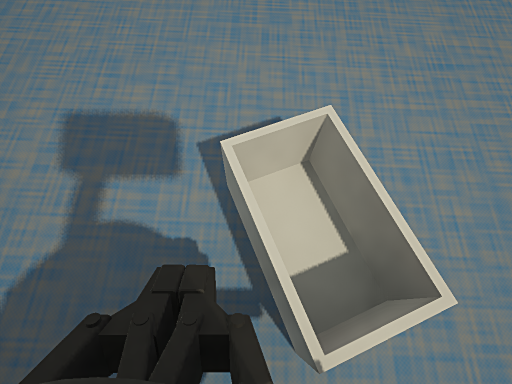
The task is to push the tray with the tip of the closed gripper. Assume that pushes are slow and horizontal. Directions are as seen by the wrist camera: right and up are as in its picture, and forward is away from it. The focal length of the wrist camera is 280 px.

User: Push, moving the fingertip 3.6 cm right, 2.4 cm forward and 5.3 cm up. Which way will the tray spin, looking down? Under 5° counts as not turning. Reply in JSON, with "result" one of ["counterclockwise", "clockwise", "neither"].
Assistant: {"result": "clockwise"}

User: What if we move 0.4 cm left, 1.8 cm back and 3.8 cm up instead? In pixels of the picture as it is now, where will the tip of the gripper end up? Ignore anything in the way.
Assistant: [166, 196]

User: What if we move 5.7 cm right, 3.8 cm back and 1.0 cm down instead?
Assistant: [352, 361]

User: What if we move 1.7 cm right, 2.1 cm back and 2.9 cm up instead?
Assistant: [220, 221]

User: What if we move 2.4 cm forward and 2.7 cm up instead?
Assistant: [199, 215]
